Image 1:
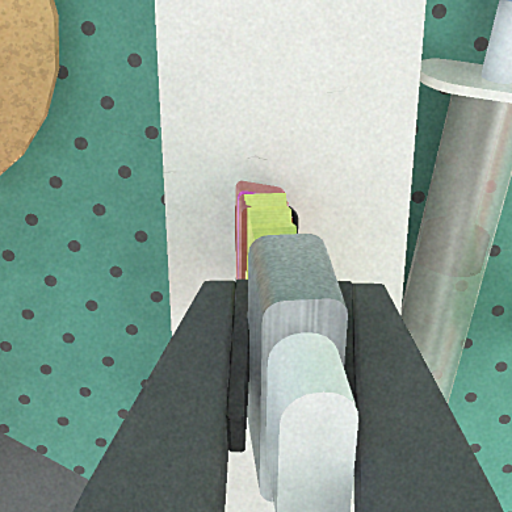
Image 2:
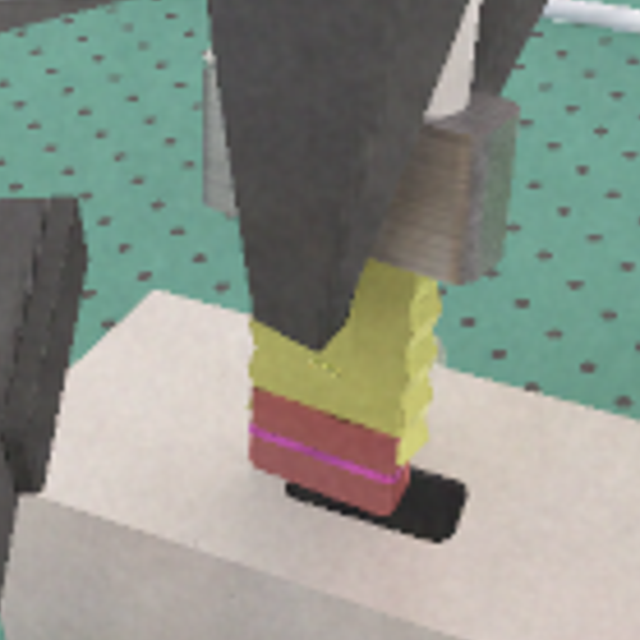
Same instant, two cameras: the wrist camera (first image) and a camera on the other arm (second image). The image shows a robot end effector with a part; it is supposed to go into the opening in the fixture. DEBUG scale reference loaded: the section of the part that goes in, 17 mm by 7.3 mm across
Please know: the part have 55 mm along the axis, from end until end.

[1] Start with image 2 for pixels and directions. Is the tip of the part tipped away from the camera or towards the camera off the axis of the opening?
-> Towards
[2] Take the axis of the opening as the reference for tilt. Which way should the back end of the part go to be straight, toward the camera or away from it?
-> Toward the camera, by 5.3°.
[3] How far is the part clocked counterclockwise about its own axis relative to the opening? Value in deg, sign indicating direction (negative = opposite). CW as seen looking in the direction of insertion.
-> -0.7
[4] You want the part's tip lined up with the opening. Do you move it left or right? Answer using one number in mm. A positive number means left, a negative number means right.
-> -4.8
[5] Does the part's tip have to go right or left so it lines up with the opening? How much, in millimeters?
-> 4.8 mm right
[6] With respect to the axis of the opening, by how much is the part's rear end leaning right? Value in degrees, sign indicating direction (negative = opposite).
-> 7.7
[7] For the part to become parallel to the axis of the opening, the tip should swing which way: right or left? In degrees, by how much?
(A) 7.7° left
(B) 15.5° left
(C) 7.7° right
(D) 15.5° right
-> C
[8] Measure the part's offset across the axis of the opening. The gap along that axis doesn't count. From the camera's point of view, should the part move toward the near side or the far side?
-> Toward the near side.
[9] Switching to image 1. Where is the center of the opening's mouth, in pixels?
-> (266, 255)
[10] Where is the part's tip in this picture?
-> (259, 229)
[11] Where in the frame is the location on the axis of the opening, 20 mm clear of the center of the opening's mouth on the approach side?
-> (262, 319)
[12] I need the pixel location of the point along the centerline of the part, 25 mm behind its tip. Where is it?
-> (280, 319)
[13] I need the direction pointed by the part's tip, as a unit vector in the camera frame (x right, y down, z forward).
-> [-0.12, -0.57, 0.81]
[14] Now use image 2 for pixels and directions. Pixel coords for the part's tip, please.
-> (333, 475)
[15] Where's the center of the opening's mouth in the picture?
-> (382, 491)
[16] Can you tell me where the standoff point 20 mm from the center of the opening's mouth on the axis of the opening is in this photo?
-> (369, 335)
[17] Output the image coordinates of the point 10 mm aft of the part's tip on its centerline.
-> (339, 393)
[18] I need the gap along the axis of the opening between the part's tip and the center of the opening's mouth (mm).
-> 1.3
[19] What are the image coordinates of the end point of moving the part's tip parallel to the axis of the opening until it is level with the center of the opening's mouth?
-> (334, 484)
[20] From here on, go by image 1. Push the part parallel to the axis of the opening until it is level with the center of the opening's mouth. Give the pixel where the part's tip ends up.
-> (259, 225)
